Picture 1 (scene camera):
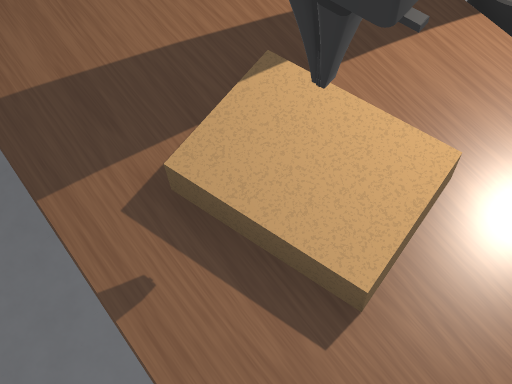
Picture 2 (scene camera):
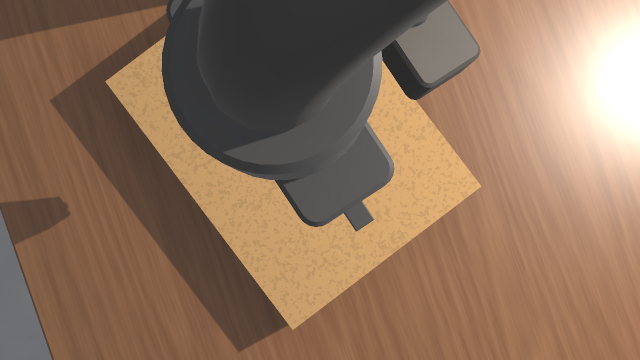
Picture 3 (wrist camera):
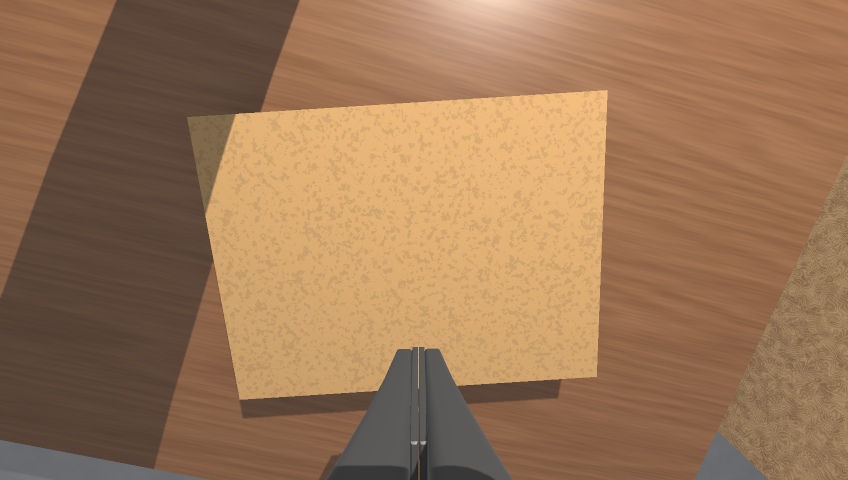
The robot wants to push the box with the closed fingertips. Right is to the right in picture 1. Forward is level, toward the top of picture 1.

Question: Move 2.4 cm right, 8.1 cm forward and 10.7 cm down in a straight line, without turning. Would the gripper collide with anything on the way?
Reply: No.
